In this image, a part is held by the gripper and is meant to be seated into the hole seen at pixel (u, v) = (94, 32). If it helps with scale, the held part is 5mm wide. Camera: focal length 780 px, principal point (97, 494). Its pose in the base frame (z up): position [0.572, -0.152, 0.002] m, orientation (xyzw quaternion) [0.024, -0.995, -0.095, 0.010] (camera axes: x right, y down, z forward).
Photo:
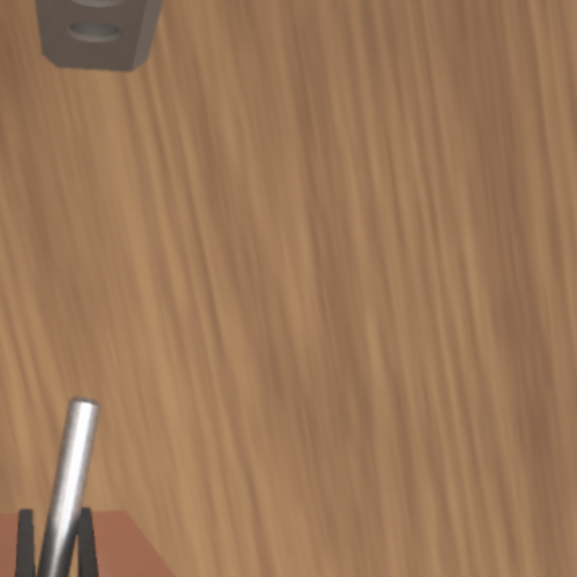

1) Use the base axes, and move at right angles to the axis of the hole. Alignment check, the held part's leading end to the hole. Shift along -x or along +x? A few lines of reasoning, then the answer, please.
Move right ≈ -1.2 mm, along [-1.00, 0.00, 0.00]
Move to the far side ≈ -4.3 mm, along [0.00, -0.02, -1.00]
x: -1.2 × -1.0 + -4.3 × 0.0 = 1.2 mm
Answer: +x
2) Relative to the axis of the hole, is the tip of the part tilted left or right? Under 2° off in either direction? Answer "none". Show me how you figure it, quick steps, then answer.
Tip at (85, 398)
20 mm back along its center line: (61, 527)
If it were straight, that would be at (79, 526)
The difference has a component of 18.0 px left
At about 6.48 px/mm, that's 18.0 / 6.48 = 2.8 mm
Its tail end leans asin(2.8 / 20) = 8° that way, so its tip points right
Answer: right
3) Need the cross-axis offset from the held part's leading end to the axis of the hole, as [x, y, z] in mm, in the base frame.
[1.1, 0.1, 4.3]
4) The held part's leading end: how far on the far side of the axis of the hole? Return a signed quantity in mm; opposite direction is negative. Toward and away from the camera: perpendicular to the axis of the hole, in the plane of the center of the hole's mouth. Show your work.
Tip at (85, 398), hole at (94, 32)
Gap along the axis ≈ 48.3 mm
Pushed straight in, it lands at (102, 44)
Its miss has a component of 11.6 px to the far side
Scale that way ≈ 2.67 px/mm
Offset = 11.6 / 2.67 = 4.3 mm
Answer: 4.3
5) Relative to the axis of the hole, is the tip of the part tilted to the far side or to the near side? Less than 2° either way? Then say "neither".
far side
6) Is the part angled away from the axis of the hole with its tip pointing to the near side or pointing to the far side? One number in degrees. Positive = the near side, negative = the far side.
-5
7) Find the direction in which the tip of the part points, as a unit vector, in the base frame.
[-0.14, -0.99, -0.06]
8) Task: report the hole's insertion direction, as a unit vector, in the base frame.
[0.00, -1.00, 0.02]
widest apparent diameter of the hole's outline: 49 px
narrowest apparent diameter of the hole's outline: 18 px
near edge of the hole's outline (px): (94, 23)
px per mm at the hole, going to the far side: 2.8
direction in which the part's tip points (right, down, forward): [0.19, -0.97, -0.12]
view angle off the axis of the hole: 72°
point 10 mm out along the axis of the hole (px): (90, 114)
